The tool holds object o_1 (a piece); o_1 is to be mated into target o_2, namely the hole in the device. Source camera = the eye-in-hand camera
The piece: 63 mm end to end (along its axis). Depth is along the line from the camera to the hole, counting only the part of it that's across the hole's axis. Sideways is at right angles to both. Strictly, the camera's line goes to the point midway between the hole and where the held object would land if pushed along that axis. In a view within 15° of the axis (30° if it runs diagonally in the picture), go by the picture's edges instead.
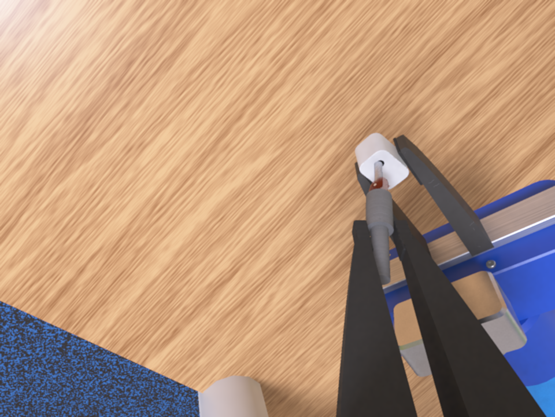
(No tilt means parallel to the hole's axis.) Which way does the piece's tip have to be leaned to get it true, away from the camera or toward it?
Away
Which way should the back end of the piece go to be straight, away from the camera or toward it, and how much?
Toward the camera, 4 degrees.
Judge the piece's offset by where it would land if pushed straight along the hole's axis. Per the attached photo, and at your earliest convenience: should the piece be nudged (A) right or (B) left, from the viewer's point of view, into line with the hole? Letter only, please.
A
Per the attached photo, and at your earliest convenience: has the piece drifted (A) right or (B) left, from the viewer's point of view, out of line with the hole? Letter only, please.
B
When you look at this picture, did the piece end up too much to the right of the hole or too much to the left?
left
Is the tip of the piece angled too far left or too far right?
Too far right
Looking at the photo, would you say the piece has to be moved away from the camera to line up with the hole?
Yes
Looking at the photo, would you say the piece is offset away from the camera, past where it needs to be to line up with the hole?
No
